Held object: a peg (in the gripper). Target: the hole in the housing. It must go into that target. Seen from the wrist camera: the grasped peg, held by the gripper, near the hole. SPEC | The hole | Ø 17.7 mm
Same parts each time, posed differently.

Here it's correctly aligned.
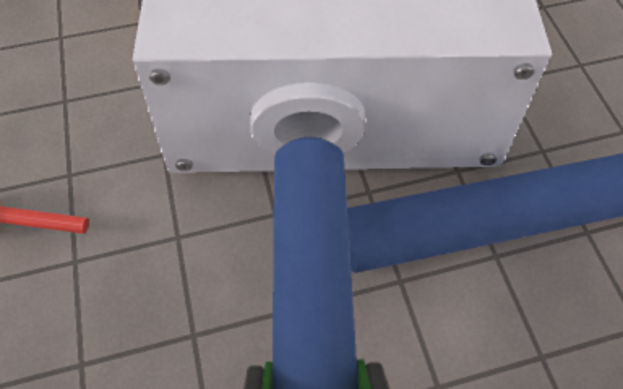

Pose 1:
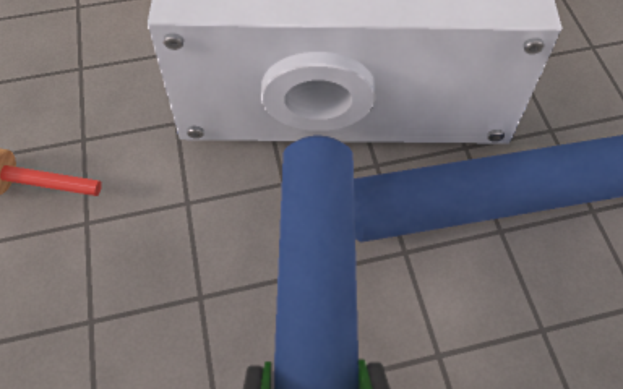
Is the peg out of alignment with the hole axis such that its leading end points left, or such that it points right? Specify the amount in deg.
0°
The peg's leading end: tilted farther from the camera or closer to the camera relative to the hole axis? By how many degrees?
0°

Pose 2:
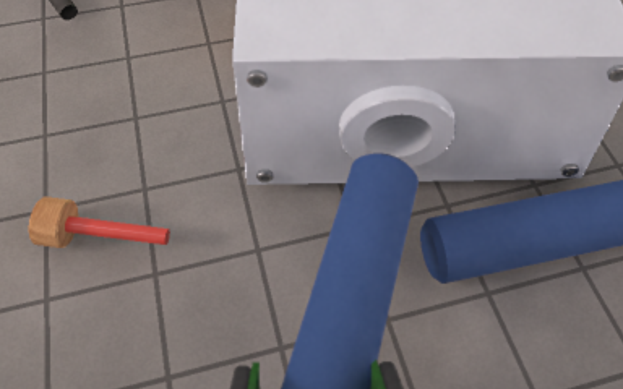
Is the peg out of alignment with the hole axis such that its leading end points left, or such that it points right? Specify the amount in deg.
Right, 18°
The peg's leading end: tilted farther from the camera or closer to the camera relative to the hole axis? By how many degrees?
Farther, 4°

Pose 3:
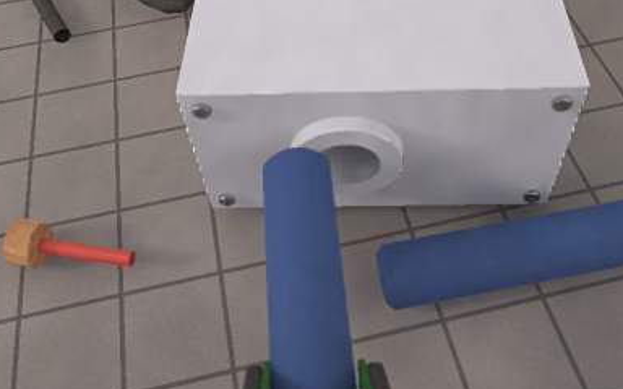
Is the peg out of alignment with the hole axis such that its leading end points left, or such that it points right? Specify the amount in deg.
Left, 6°
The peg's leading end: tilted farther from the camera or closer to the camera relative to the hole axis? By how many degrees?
Farther, 1°

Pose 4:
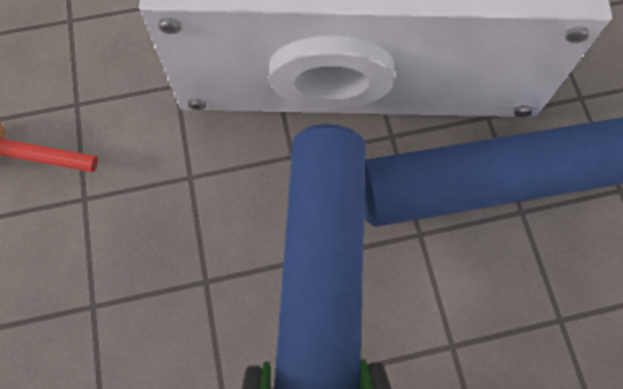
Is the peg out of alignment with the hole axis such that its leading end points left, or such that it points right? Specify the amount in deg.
Right, 2°
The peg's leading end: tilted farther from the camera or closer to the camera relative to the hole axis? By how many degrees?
Farther, 2°

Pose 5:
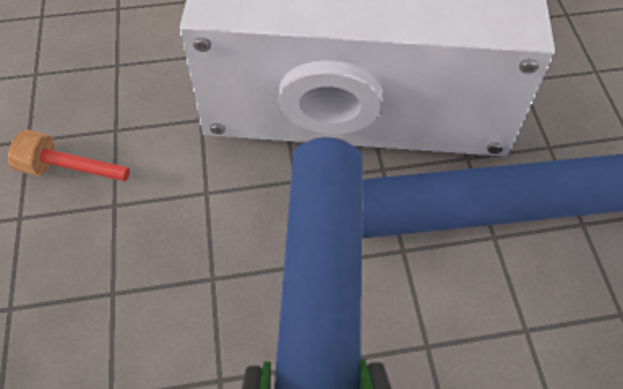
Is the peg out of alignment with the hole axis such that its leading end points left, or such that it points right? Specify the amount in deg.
Left, 2°
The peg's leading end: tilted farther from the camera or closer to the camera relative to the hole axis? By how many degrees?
0°

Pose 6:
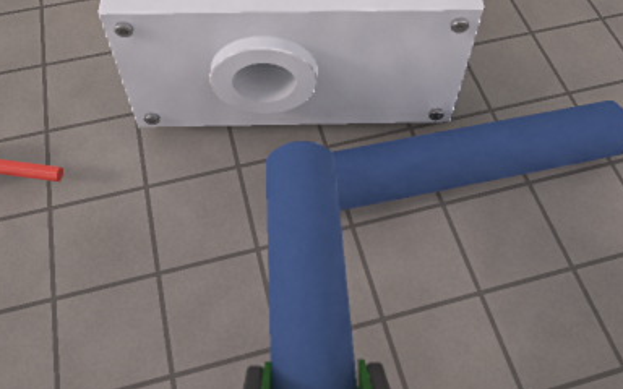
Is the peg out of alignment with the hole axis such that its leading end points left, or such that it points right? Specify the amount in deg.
Left, 2°
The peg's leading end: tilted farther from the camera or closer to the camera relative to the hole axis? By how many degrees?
Farther, 2°

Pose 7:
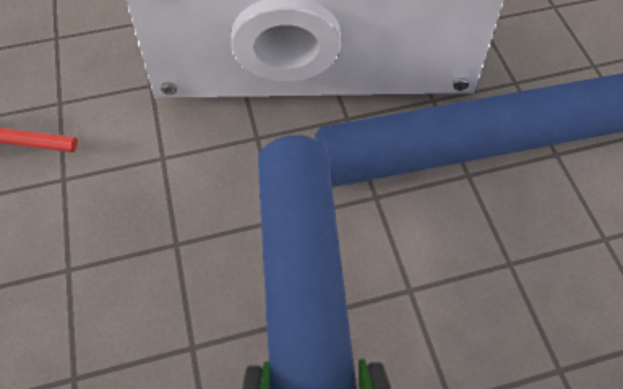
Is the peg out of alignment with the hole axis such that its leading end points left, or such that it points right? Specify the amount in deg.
Left, 4°
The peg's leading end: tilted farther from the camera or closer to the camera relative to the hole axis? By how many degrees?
Closer, 2°
